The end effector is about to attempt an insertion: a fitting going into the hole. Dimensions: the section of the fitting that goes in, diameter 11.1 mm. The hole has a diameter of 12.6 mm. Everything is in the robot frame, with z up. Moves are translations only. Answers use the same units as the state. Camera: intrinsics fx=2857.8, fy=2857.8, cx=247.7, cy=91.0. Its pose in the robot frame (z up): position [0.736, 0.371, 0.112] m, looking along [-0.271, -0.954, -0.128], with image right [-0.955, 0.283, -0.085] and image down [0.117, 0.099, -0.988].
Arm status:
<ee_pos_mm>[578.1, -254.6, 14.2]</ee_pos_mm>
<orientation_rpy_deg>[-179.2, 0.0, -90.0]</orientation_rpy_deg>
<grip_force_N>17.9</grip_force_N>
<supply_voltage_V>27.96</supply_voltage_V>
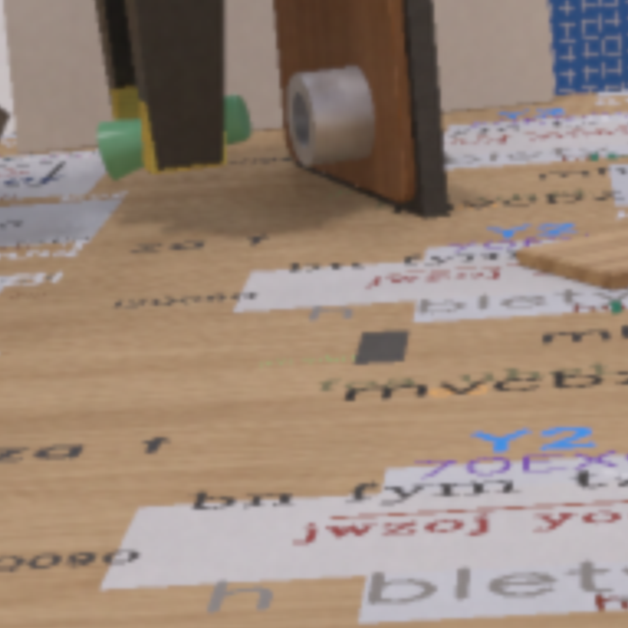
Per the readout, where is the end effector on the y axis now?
-254.6
